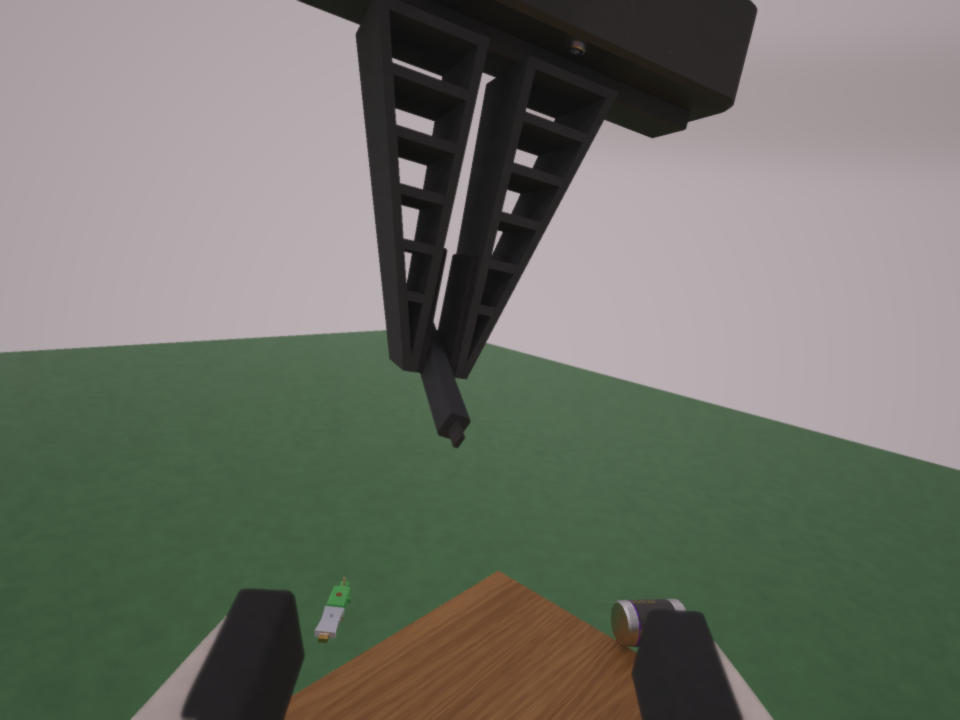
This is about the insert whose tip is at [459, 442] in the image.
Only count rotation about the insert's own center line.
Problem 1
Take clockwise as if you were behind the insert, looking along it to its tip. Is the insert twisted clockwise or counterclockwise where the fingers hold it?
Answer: counterclockwise

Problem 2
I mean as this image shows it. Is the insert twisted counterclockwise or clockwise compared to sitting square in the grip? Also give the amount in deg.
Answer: 13° clockwise
